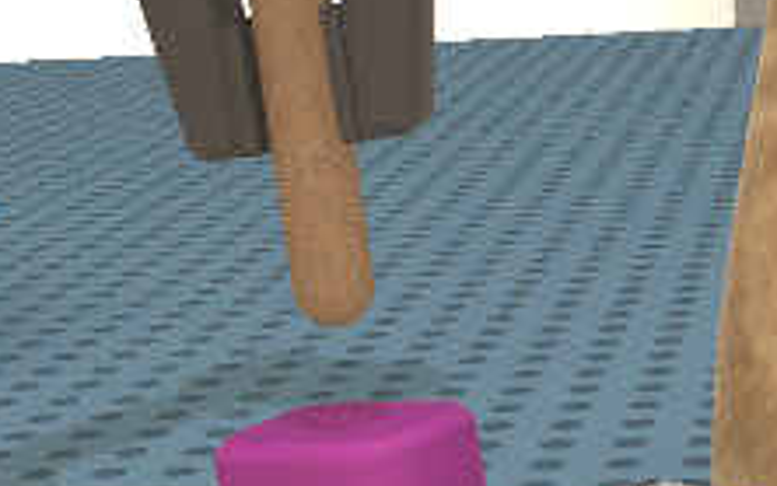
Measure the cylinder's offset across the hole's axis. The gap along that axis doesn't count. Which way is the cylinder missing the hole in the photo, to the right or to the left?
It's missing it to the right.
